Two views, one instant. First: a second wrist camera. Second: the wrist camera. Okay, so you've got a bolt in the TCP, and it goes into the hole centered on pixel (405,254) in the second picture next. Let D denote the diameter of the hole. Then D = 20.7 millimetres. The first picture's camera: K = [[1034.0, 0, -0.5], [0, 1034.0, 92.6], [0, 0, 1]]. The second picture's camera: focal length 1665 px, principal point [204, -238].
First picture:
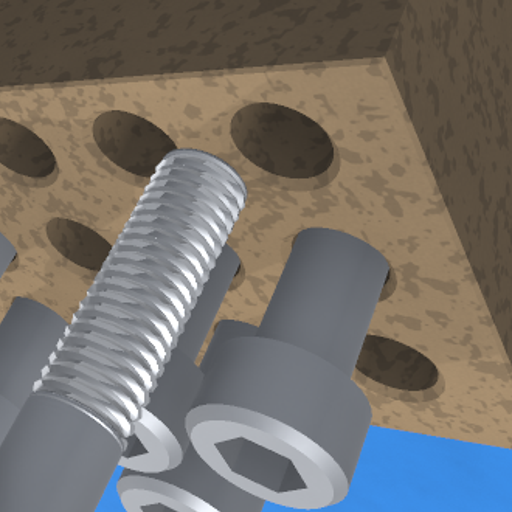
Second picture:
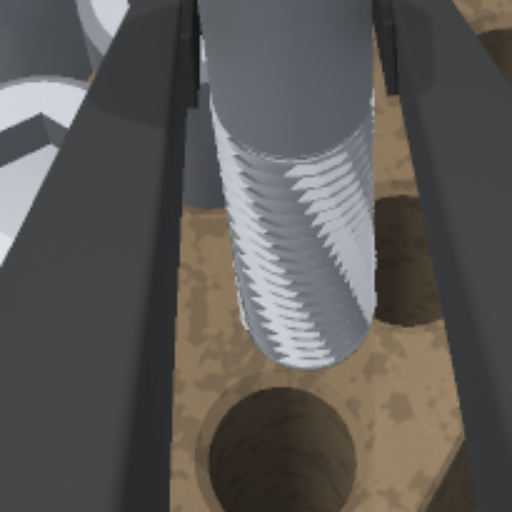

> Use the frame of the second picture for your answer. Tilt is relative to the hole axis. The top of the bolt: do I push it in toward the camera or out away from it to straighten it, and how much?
In toward the camera, 2.3 degrees
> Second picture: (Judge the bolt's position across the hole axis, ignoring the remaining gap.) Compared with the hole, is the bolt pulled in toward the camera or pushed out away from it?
Pulled in
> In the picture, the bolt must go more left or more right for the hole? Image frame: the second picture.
More right
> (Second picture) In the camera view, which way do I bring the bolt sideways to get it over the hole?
To the right
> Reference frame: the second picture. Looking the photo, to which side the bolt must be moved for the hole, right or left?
Right
